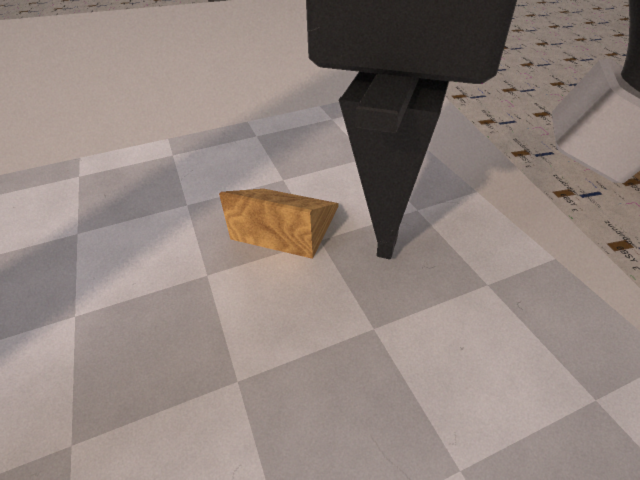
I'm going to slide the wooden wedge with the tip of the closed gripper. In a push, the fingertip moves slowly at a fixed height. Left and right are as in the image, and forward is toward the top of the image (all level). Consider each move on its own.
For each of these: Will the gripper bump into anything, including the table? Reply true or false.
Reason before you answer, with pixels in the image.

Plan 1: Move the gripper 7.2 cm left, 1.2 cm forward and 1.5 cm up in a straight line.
Path of the gripper's tip: (387, 246) to (240, 211)
Height above the table: 0.5 cm to 2.0 cm
After 3.0 cm, a finger hits the wooden wedge at (311, 210).
Answer: true

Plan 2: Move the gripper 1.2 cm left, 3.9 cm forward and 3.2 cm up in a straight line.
Path of the gripper's tip: (387, 246) to (359, 148)
Height above the table: 0.5 cm to 3.7 cm
Nothing is in the way.
Answer: false

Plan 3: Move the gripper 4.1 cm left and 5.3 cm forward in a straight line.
Path of the gripper's tip: (387, 246) to (306, 185)
Height above the table: 0.5 cm to 0.5 cm
After 3.6 cm, a finger hits the wooden wedge at (326, 205).
Answer: true

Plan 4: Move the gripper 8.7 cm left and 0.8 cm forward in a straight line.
Path of the gripper's tip: (387, 246) to (215, 239)
Height above the table: 0.5 cm to 0.5 cm
After 3.0 cm, a finger hits the wooden wedge at (311, 209).
Answer: true
